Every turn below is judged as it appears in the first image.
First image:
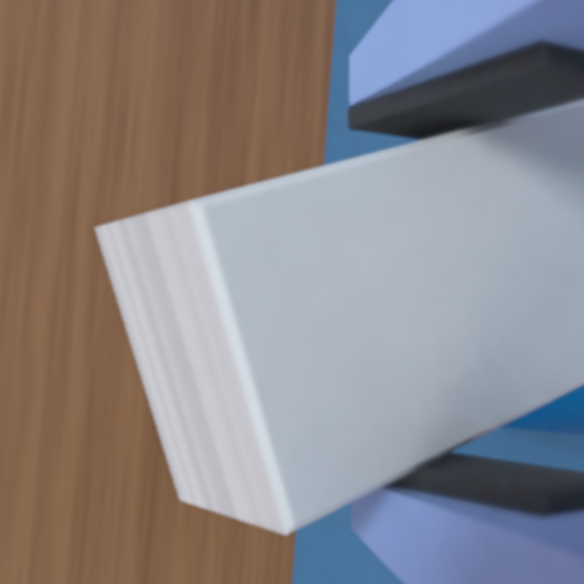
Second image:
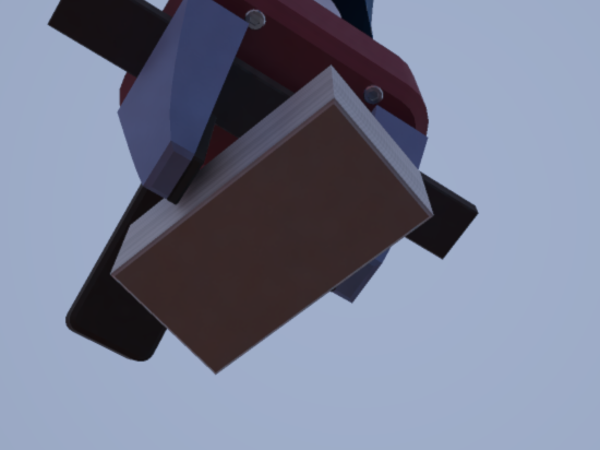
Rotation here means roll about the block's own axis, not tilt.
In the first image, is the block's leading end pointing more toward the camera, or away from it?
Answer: Away
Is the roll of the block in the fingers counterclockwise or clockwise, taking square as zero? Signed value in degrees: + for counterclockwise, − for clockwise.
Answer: 18
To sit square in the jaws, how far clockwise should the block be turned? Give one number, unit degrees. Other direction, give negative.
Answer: 18
